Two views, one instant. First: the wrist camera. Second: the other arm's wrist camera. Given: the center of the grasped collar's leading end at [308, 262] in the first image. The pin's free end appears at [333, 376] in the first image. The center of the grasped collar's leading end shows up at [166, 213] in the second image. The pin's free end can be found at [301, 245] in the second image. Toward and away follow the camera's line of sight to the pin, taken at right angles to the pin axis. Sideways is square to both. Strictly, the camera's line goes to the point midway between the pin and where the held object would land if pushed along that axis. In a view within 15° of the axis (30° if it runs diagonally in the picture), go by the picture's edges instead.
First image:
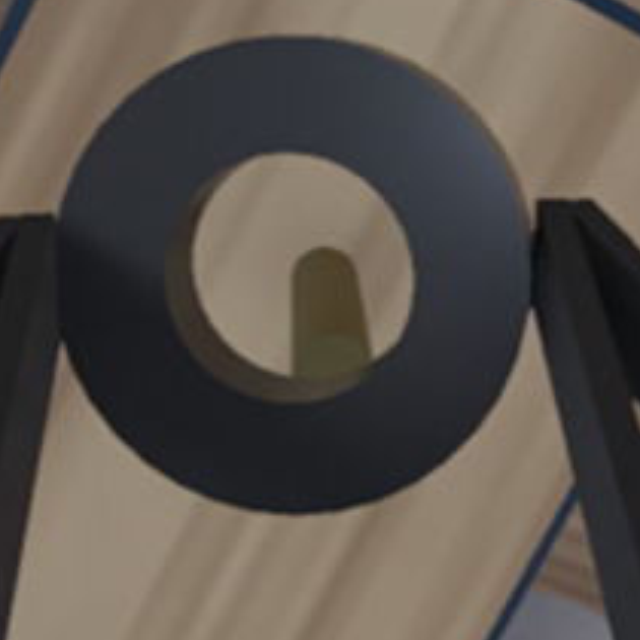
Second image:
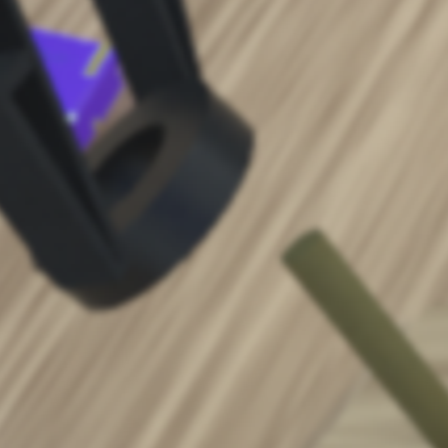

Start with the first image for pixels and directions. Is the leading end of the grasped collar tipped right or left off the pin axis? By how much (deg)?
9.9° right
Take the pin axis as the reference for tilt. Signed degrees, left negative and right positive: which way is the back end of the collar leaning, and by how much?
-9.9°
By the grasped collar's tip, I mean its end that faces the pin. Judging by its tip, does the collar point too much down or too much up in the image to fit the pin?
down
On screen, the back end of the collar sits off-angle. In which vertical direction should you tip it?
Down
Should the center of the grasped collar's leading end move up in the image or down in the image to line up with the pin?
down
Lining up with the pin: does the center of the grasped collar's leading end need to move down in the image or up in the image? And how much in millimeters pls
11.4 mm down
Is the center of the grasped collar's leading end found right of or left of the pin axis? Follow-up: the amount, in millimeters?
1.9 mm left
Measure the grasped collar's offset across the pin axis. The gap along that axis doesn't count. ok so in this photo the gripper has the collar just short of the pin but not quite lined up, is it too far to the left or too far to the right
too far to the left
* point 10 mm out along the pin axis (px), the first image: [337, 412]
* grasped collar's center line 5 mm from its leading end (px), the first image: [296, 272]
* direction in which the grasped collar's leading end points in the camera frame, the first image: [0.09, -0.12, 0.99]
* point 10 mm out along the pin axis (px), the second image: [253, 185]
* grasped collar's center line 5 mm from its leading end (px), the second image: [137, 188]
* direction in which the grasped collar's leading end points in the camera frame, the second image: [0.63, 0.61, 0.48]
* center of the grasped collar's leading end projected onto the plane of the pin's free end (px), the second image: [228, 288]
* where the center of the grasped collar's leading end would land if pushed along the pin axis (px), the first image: [306, 230]
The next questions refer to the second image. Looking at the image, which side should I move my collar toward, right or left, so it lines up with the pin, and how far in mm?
Right, 10.6 mm
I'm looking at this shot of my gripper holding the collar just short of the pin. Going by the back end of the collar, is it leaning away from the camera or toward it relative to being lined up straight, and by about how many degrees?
Toward the camera, 6.3°
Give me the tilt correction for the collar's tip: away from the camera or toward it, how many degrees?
Toward the camera, 6.3°
